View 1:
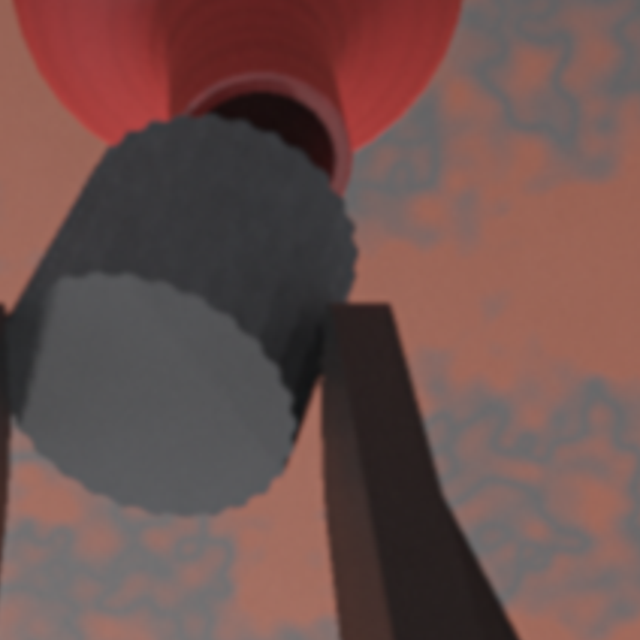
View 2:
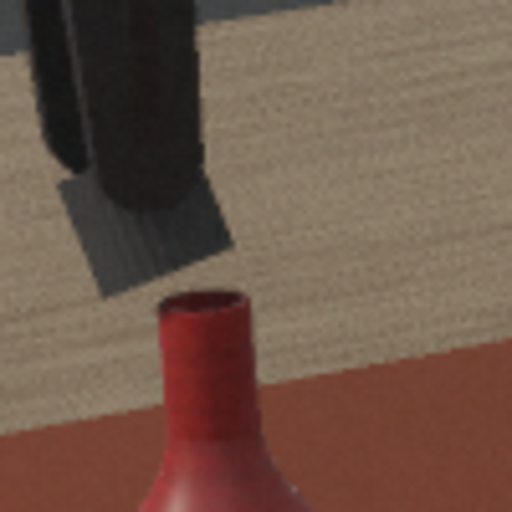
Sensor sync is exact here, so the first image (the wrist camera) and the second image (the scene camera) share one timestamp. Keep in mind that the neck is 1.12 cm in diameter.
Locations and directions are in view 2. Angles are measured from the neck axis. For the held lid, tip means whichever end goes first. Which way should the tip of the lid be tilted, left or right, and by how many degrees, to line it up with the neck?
Left, 17.2 degrees

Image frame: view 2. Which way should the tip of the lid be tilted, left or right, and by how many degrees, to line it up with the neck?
Left, 17.2 degrees

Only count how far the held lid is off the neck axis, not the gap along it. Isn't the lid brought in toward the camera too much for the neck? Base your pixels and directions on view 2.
No

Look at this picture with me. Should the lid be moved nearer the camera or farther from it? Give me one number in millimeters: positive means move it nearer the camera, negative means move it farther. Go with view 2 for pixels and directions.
+1 mm

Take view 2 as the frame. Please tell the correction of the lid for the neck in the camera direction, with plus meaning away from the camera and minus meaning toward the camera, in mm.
-1 mm

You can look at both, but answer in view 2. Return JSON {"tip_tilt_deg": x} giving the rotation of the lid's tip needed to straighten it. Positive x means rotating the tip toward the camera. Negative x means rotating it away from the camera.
{"tip_tilt_deg": -13.7}

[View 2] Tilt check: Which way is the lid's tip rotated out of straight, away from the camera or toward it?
The tip is rotated 13.7° toward the camera.

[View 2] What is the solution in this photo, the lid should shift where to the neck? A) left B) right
B
